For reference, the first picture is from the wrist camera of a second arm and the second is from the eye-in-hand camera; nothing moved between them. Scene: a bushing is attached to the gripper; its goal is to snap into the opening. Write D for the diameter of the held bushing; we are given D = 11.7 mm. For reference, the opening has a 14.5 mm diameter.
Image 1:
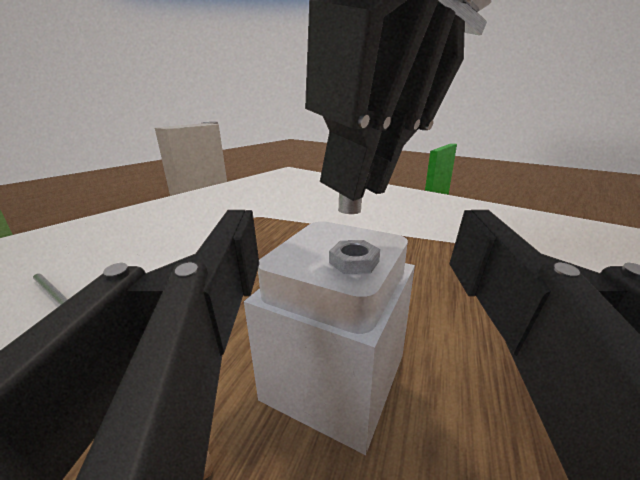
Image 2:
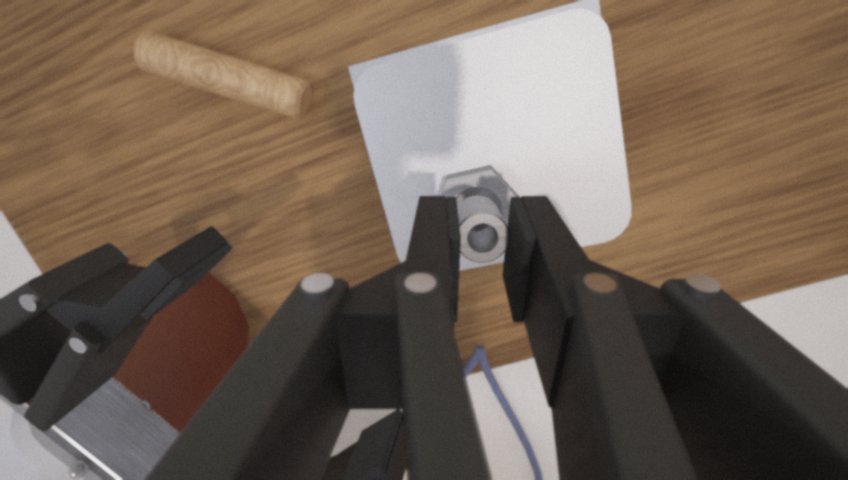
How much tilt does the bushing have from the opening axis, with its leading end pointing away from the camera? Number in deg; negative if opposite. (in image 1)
-4
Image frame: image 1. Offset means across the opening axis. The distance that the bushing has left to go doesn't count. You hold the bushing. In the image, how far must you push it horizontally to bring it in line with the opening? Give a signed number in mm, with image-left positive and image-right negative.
-3.4 mm
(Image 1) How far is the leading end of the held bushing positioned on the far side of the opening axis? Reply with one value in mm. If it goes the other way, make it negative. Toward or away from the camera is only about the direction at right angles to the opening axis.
2.0
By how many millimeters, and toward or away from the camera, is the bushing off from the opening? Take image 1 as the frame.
2.0 mm away from the camera.
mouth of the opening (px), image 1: (354, 249)
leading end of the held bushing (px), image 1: (349, 210)
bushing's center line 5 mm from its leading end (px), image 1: (350, 201)
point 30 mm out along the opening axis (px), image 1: (356, 195)
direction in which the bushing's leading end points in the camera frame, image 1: [-0.02, 0.93, 0.37]
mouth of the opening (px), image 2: (476, 212)
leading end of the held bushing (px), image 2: (476, 218)
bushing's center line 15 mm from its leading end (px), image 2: (481, 235)
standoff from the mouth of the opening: 21.0 mm
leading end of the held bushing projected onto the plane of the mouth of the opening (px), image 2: (476, 199)
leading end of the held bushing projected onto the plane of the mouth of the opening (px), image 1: (348, 247)
